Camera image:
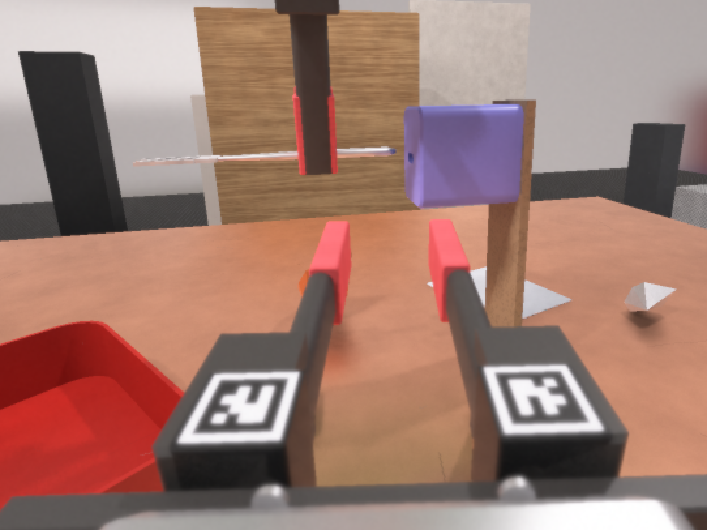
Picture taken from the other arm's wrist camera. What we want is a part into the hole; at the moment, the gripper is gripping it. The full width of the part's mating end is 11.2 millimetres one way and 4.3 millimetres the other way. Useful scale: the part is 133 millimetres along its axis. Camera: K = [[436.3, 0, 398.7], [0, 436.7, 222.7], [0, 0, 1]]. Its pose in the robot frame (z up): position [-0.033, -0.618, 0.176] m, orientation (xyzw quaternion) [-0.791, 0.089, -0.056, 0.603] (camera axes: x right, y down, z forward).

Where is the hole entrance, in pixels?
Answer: [410, 157]

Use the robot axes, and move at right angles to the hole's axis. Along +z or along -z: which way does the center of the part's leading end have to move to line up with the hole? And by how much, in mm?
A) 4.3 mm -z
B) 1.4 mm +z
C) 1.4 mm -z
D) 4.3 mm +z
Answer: A

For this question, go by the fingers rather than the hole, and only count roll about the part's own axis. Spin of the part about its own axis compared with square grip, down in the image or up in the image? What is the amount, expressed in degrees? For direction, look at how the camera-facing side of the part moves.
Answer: Can't tell exactly from this view: probably between 34 degrees up and 3 degrees up. A closer look or another angle would help.

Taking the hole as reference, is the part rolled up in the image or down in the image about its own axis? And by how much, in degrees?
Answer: Hard to tell from this view: somewhere between 12 degrees up and 19 degrees down. A closer look or another angle would help.

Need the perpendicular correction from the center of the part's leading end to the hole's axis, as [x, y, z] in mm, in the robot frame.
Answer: [0.0, -0.7, -4.3]

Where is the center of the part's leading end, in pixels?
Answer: [394, 150]

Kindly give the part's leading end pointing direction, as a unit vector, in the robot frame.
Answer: [1.00, 0.04, 0.00]

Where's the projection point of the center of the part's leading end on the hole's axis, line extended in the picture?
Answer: [395, 158]

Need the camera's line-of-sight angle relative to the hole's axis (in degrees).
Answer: 76

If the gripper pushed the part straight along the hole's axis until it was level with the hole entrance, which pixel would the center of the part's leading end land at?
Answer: [410, 150]

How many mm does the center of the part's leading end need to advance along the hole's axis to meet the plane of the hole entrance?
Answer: 9.1 mm

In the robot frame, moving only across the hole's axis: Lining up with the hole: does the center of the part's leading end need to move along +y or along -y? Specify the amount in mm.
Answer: Unclear from this view: somewhere between 9.0 mm -y and 4.0 mm +y. I'd look again from closer, or from another side.
